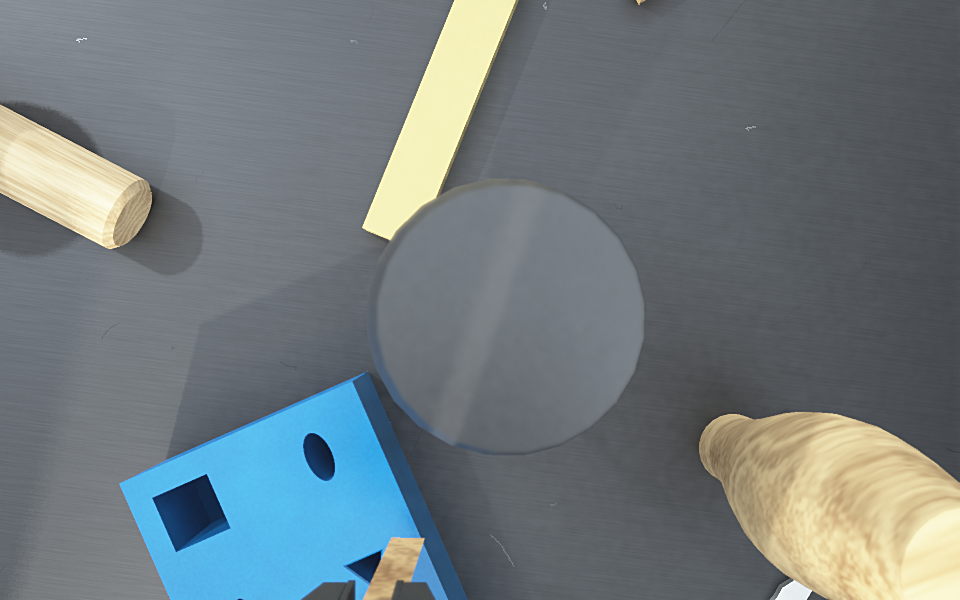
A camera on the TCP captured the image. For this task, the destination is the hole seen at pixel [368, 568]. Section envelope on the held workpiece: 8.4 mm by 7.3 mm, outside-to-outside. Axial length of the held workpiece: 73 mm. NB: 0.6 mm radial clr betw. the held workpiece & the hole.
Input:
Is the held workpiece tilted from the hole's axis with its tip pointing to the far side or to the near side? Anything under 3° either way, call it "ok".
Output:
ok

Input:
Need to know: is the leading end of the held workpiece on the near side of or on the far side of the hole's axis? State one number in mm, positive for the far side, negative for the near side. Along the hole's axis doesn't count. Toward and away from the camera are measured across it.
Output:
-12.5

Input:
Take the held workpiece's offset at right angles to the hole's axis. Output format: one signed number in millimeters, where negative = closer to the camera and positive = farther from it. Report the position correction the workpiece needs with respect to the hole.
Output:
12.5

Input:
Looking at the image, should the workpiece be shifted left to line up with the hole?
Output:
Yes

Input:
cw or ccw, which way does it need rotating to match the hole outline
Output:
ccw

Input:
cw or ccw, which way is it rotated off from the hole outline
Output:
cw

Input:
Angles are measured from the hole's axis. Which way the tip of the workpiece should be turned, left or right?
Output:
It should be turned to the left.

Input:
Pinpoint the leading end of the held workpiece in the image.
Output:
(408, 547)

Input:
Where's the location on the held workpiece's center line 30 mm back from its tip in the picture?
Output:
(392, 589)

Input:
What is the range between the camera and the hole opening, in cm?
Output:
23.7 cm

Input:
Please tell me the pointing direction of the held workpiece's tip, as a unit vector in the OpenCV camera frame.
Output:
[0.03, -0.02, 1.00]

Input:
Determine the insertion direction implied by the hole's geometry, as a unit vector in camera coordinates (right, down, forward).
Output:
[-0.01, 0.00, 1.00]

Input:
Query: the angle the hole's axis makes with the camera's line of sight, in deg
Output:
18°

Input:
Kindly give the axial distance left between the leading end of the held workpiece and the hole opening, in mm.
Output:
13.5 mm

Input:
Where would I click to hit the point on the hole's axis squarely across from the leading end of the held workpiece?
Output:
(361, 585)

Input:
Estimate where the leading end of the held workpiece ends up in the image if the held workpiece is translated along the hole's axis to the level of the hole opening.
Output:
(411, 532)
